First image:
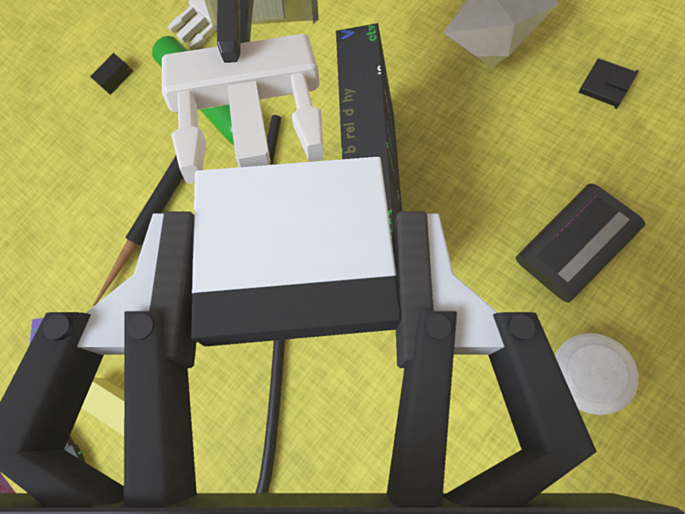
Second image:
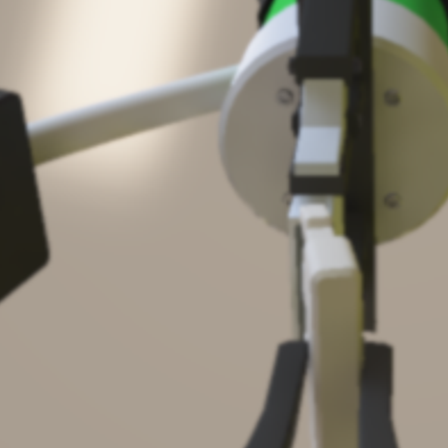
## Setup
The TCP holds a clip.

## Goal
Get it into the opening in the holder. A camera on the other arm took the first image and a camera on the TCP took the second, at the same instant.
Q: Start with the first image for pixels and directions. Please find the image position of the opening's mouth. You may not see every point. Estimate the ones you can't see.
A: (290, 175)

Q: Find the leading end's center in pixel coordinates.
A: (253, 163)

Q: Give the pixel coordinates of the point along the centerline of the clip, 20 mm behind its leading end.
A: (245, 105)

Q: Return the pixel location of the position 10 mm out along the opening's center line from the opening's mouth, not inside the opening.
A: (288, 136)

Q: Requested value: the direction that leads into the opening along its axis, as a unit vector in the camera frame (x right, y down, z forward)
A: [0.09, 0.93, -0.35]

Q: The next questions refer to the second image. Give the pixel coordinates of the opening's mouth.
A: (312, 298)

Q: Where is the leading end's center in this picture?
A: (315, 276)

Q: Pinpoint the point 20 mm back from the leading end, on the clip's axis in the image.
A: (325, 323)

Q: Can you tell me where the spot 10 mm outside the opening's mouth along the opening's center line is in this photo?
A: (307, 326)

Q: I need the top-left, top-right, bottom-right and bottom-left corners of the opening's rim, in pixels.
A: (294, 222), (325, 223), (329, 369), (300, 369)

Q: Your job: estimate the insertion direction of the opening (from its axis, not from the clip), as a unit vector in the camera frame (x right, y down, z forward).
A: [0.06, -0.30, 0.95]

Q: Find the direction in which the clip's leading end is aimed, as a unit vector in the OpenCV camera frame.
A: [-0.15, -0.18, 0.97]

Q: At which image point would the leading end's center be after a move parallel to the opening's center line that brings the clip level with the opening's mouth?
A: (317, 265)

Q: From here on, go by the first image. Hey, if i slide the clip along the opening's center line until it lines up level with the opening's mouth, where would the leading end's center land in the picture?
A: (254, 180)

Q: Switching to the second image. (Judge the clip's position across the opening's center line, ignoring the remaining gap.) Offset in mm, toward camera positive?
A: 8.2 mm

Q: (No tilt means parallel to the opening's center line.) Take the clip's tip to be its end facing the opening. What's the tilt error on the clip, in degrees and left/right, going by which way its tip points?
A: 10° left

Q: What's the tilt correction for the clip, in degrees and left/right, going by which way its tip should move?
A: 10° right

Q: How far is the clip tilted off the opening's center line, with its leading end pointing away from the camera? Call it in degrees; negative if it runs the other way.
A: 9

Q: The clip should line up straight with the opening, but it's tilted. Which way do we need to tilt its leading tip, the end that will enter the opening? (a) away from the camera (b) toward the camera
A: b

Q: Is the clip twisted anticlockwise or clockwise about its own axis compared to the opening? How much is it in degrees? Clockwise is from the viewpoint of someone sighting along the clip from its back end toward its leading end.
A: 0°

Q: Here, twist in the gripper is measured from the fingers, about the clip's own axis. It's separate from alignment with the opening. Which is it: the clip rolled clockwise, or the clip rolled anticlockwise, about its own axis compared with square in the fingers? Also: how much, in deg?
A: 1° anticlockwise

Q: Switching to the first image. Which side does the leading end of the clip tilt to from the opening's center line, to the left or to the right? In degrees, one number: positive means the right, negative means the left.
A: 5

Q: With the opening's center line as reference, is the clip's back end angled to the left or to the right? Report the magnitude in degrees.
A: 5° left
